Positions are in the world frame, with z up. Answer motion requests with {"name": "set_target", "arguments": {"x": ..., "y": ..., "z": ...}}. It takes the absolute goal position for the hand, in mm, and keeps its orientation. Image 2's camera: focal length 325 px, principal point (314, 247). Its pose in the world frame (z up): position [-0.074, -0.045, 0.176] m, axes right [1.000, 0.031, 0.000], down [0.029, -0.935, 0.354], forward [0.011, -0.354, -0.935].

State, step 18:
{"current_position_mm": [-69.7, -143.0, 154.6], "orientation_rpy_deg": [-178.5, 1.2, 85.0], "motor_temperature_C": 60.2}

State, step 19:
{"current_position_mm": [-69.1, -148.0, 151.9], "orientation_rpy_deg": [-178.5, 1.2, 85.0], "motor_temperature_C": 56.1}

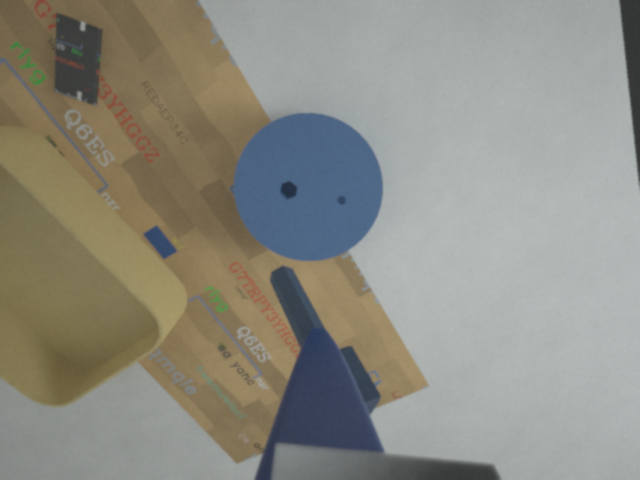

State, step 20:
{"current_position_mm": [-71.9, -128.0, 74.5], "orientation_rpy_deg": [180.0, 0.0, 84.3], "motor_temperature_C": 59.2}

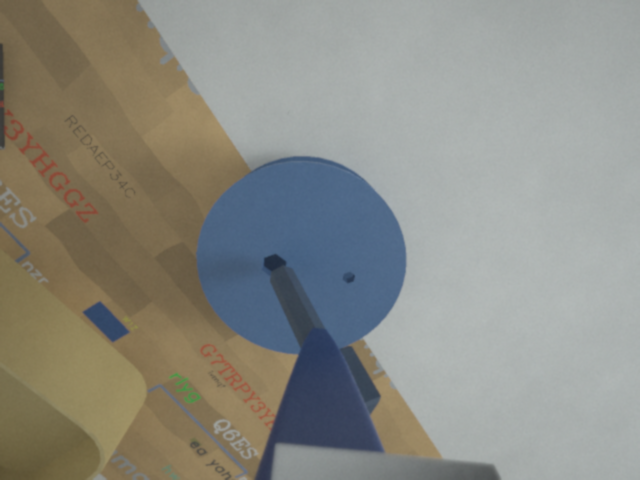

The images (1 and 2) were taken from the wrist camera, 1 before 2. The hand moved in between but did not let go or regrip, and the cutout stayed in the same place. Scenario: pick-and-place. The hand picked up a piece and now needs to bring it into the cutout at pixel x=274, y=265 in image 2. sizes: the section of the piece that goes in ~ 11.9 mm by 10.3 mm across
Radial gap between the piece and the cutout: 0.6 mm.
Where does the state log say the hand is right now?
[-71.9, -128.0, 74.5]

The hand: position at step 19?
[-69.1, -148.0, 151.9]

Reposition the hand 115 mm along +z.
{"name": "set_target", "arguments": {"x": -71.9, "y": -128.0, "z": 189.5}}

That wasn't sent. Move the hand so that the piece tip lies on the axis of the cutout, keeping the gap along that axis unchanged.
{"name": "set_target", "arguments": {"x": -76.3, "y": -128.1, "z": 74.5}}

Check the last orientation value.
[180.0, 0.0, 84.3]
